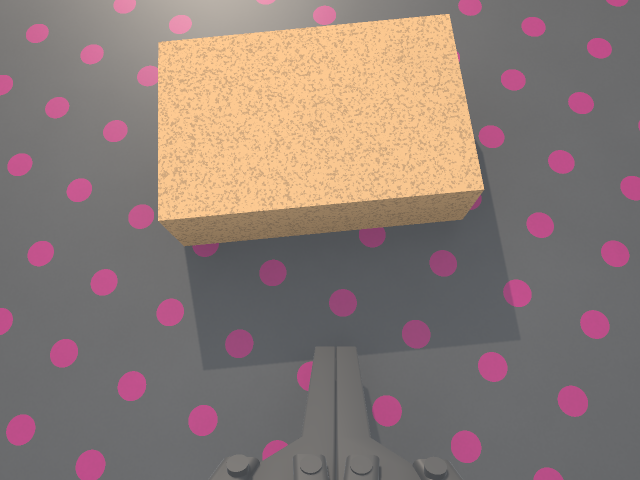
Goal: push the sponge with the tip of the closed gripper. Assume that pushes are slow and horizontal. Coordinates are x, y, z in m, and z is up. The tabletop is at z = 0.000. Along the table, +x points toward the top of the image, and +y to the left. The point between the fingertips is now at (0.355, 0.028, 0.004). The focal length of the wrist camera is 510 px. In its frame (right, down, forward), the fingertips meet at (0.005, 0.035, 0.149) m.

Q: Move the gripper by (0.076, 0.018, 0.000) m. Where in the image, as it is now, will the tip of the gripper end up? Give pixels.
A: (279, 128)

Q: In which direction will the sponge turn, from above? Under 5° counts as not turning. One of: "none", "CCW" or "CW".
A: CW

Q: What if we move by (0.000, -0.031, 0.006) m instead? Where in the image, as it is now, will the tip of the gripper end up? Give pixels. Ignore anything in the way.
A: (448, 360)
